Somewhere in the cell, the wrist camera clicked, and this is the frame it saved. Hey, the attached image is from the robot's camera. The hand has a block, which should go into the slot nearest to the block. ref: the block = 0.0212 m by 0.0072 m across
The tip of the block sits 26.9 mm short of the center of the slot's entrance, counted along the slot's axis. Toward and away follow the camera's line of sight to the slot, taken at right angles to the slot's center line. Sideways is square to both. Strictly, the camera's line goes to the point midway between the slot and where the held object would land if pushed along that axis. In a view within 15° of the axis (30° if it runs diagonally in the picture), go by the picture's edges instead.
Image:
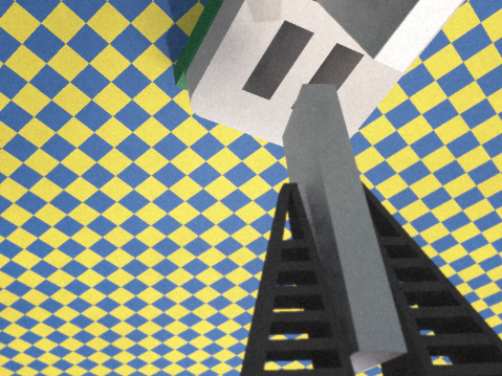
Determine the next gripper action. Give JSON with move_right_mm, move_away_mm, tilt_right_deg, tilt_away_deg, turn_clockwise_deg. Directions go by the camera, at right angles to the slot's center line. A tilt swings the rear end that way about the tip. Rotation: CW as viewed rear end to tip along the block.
{"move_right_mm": -0.2, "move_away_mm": -0.4, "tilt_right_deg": 14, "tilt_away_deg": -15, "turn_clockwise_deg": 24}

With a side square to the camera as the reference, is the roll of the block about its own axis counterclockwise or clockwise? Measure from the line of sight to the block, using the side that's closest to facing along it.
clockwise

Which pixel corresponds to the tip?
(306,112)

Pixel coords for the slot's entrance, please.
(276,62)

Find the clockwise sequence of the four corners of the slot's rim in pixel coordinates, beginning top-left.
(284,19), (314,33), (269,100), (241,89)

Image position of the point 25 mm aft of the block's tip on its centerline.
(326,206)

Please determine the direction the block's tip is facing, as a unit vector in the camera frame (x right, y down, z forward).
[0.04, -0.81, 0.59]

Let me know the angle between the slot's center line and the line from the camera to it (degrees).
31

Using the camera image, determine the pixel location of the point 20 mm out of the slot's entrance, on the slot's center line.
(296,97)

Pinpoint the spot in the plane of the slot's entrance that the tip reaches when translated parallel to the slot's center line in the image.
(278,63)

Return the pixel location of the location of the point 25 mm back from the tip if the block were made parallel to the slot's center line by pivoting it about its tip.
(345,181)
